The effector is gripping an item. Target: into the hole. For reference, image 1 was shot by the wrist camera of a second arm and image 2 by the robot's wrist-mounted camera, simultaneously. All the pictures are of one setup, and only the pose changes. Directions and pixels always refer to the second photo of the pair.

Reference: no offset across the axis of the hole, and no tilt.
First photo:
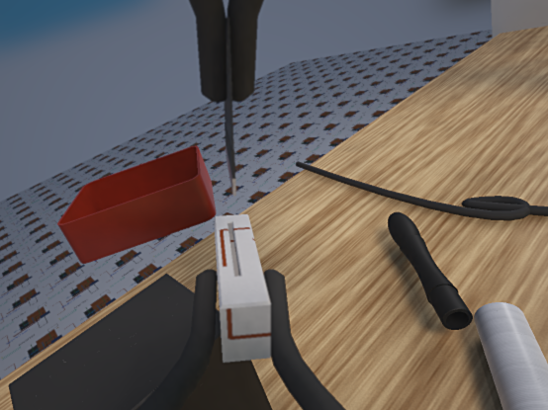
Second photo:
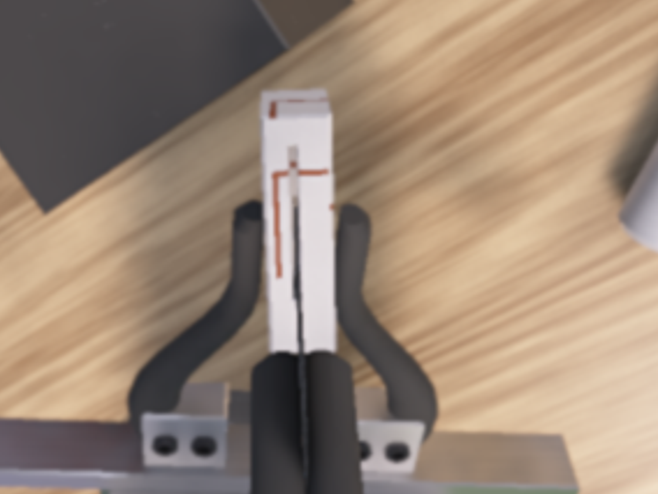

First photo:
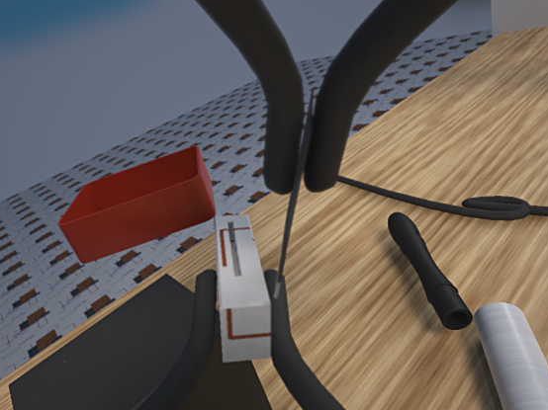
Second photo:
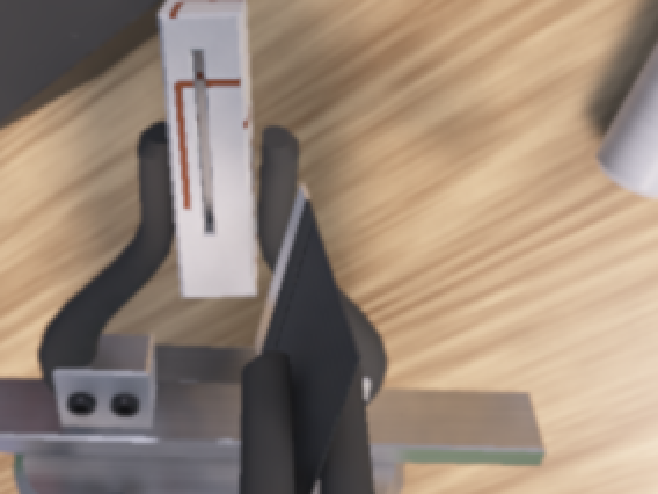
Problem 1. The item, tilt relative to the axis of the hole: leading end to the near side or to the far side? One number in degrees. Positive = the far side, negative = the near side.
-5
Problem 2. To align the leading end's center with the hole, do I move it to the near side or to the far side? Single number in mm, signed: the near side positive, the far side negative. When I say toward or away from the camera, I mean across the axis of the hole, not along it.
14.3
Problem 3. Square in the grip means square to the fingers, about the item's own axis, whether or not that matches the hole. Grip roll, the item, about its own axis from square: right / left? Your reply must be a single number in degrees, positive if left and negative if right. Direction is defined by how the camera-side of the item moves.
-16
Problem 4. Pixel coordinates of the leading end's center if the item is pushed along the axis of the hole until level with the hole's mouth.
(279, 247)
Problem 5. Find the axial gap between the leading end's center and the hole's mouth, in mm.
5.9
